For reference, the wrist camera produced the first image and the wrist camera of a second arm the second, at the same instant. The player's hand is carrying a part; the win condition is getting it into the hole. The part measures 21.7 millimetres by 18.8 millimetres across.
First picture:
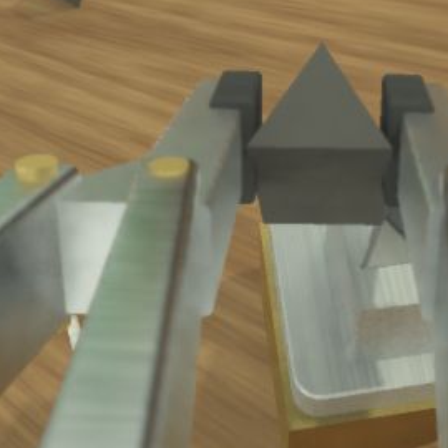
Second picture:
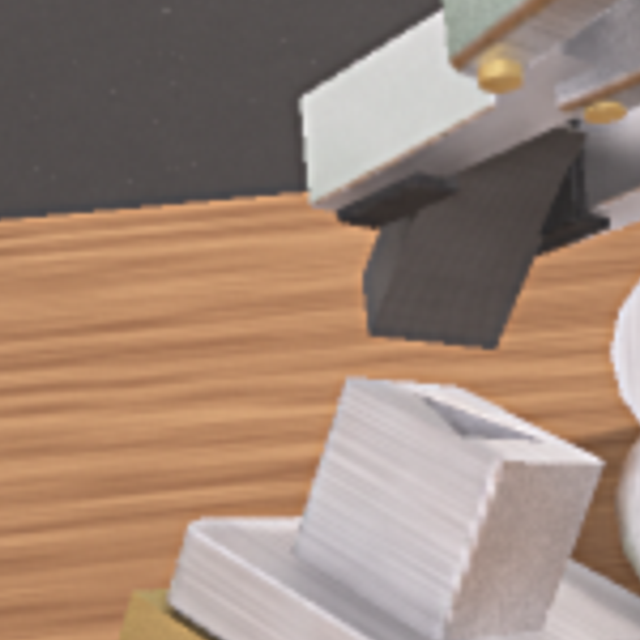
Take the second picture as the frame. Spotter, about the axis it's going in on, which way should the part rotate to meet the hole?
Counterclockwise
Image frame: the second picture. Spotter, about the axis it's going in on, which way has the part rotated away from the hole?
Clockwise
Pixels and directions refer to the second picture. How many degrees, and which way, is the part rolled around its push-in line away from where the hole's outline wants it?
10.9° clockwise.
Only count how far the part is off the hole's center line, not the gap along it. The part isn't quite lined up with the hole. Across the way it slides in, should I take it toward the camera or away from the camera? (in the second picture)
away
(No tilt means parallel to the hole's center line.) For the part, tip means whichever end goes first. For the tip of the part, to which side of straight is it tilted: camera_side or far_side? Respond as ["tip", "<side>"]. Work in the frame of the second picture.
["tip", "far_side"]
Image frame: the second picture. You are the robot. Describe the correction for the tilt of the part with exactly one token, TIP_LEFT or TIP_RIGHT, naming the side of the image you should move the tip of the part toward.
TIP_RIGHT
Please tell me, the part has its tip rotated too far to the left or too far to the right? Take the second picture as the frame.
Too far to the left.
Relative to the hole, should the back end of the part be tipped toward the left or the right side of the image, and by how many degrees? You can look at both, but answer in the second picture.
Toward the left side, 3.7 degrees
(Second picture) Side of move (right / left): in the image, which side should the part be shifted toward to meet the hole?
Right
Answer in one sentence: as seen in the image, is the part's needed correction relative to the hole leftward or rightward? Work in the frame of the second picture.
Its needed correction is rightward.
